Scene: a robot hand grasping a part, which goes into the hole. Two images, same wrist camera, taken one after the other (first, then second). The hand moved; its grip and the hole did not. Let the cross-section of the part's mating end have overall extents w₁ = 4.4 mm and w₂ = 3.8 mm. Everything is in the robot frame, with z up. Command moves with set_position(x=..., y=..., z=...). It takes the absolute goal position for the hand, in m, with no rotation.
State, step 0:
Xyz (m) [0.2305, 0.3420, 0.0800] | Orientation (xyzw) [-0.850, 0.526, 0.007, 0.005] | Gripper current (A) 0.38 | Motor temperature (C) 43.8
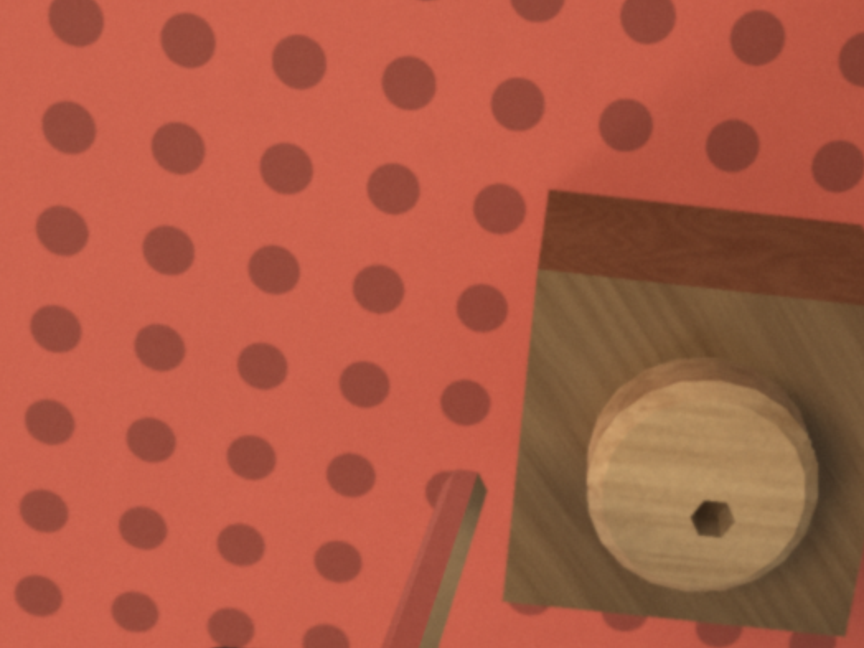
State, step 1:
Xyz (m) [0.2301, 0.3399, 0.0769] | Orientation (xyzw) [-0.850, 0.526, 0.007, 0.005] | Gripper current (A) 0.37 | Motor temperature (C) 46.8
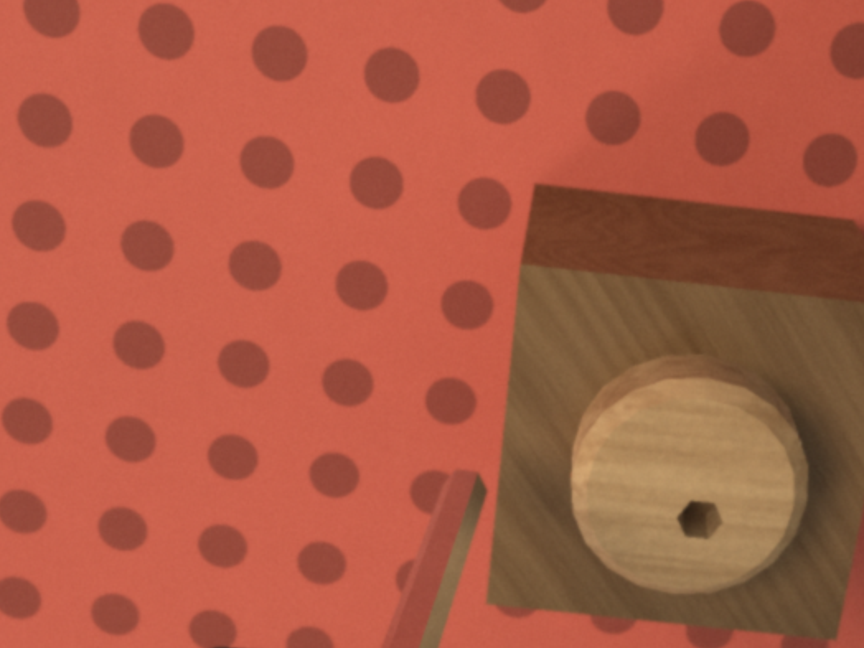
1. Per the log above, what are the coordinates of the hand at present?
[0.2301, 0.3399, 0.0769]
